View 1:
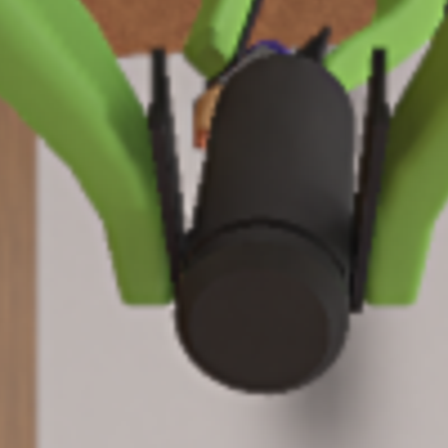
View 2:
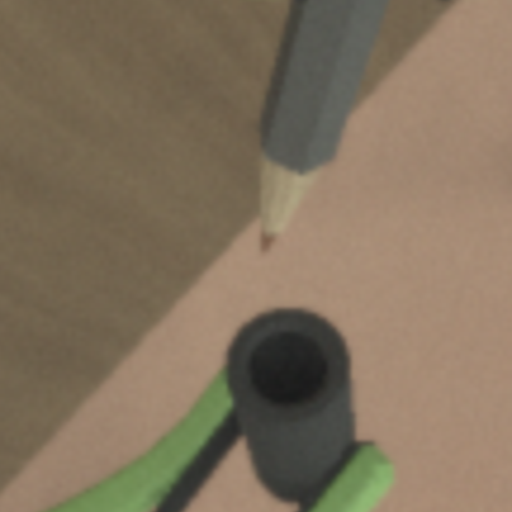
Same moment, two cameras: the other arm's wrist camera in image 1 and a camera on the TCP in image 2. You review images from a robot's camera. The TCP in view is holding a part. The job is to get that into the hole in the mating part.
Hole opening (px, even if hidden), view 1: (284, 125)
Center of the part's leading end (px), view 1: (197, 146)
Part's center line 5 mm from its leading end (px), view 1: (203, 140)
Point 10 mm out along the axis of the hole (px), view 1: (288, 90)
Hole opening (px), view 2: (287, 364)
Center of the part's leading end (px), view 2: (263, 250)
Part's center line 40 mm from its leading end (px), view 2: (320, 61)
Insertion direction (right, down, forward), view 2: [0.00, 0.37, 0.93]
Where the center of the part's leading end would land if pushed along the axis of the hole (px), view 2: (268, 276)
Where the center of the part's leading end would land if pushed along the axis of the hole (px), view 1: (190, 177)
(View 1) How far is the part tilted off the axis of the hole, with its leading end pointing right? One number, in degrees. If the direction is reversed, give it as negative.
-6
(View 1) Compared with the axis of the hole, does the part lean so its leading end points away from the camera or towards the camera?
Towards
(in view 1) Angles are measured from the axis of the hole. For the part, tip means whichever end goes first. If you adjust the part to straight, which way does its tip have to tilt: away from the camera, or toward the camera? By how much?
Away from the camera, 16 degrees
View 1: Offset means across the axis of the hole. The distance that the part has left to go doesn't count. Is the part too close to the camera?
No.
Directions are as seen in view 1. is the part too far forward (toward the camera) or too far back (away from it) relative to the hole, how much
too far back, 9.3 mm
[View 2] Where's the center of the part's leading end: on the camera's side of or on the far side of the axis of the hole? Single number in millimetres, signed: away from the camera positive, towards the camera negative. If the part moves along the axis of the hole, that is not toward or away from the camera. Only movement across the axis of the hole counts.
+14.1
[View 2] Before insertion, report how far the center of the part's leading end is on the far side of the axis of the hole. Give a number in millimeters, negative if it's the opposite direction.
+14.1
